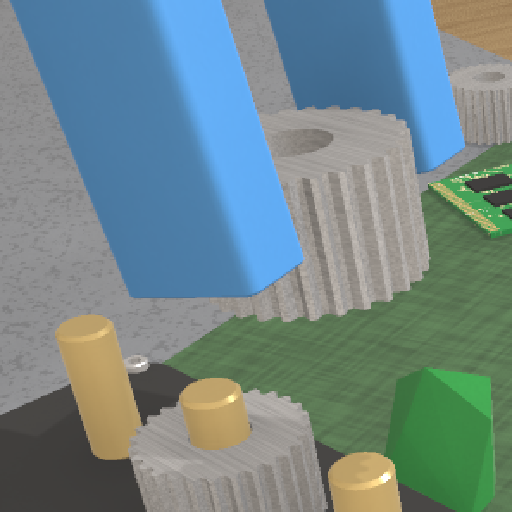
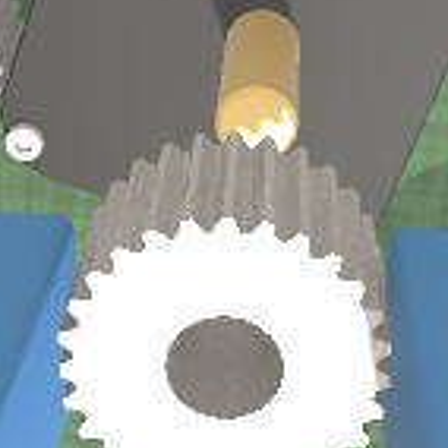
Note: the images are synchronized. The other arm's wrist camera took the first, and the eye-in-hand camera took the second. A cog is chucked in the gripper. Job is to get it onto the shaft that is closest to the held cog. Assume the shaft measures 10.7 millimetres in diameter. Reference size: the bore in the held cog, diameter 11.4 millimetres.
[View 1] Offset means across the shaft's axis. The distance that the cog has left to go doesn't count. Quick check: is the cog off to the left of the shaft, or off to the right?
It's off to the left.

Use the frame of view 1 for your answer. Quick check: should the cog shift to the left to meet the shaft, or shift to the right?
It should shift to the right.

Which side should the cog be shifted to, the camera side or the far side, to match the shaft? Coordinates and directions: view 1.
The far side, 1 mm.

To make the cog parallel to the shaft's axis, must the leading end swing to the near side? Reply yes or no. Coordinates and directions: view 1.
No

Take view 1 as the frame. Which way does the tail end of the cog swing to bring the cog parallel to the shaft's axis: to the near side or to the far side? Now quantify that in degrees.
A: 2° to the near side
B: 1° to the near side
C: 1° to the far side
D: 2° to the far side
A

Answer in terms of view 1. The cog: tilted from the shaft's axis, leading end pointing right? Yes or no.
Yes

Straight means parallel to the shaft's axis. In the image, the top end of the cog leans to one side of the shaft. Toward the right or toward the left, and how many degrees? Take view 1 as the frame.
Toward the left, 2°
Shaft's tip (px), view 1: [360, 467]
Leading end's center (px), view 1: [318, 273]
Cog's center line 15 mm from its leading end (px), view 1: [297, 169]
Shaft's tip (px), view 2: [256, 126]
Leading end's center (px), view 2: [232, 267]
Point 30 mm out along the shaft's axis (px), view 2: [246, 252]
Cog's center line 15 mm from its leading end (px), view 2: [226, 346]
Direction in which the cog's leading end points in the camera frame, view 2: [0.02, -0.31, 0.95]
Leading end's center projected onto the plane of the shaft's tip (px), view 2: [246, 123]
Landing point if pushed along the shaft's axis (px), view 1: [354, 471]

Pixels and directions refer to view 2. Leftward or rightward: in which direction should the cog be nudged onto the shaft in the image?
Rightward

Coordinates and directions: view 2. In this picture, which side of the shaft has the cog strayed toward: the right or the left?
It has strayed toward the left.
